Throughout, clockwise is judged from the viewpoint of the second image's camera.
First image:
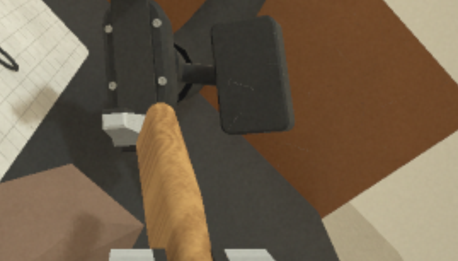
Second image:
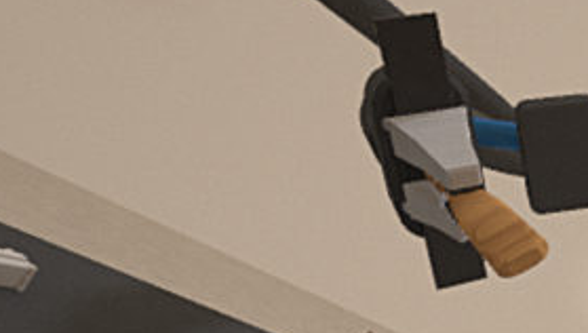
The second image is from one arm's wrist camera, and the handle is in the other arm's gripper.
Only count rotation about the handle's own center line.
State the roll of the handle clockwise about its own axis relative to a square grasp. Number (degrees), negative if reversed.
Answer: -17

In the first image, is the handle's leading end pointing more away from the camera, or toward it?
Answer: away

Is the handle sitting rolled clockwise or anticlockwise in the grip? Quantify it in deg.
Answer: 17° anticlockwise
